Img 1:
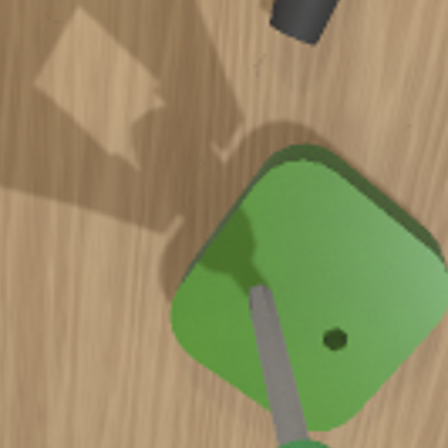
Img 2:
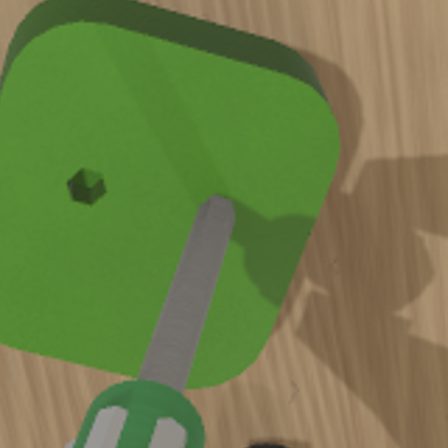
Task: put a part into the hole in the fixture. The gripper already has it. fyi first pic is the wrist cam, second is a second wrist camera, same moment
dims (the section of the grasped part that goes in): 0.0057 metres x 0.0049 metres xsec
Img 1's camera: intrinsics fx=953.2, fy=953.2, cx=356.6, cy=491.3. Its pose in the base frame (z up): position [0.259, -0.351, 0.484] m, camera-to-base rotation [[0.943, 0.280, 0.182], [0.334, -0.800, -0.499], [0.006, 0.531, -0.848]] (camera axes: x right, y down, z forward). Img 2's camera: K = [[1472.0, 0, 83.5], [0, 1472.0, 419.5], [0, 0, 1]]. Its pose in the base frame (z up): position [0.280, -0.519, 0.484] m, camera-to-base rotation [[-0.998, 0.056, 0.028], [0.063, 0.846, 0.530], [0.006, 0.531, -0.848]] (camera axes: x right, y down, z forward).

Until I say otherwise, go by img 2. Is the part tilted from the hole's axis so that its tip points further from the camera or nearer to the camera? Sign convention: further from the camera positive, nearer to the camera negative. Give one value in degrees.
3
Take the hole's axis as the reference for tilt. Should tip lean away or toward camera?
toward
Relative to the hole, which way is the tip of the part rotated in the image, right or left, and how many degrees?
Right, 12 degrees
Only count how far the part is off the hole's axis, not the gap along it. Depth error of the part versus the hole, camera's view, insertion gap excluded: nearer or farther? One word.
farther
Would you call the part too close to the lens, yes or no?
No
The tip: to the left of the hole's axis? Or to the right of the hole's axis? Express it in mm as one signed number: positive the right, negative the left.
19
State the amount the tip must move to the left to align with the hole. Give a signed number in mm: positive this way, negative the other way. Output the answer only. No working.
19
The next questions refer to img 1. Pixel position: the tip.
[259, 295]
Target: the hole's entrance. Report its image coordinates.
[335, 339]
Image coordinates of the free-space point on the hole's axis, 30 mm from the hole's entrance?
[333, 398]
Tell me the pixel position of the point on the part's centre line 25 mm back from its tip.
[273, 351]
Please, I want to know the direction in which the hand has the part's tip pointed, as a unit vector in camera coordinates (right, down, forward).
[-0.18, -0.61, 0.77]
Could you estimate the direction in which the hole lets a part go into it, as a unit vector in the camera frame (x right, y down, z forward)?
[-0.01, -0.53, 0.85]
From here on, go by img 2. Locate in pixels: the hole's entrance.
[86, 187]
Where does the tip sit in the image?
[217, 211]
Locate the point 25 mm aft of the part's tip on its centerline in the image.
[194, 281]
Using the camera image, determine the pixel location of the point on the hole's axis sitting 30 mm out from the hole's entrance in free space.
[88, 279]
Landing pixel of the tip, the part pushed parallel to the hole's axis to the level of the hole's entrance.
[217, 209]
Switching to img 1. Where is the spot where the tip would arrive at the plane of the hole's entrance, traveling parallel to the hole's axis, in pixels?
[260, 293]
